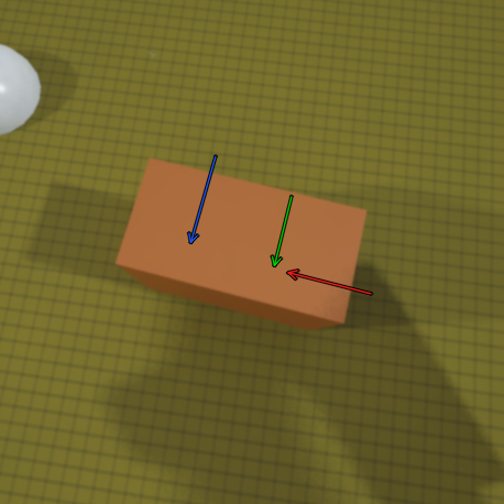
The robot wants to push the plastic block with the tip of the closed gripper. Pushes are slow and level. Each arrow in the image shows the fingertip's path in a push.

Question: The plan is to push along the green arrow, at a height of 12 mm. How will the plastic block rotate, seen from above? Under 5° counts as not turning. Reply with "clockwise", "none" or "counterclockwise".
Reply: clockwise
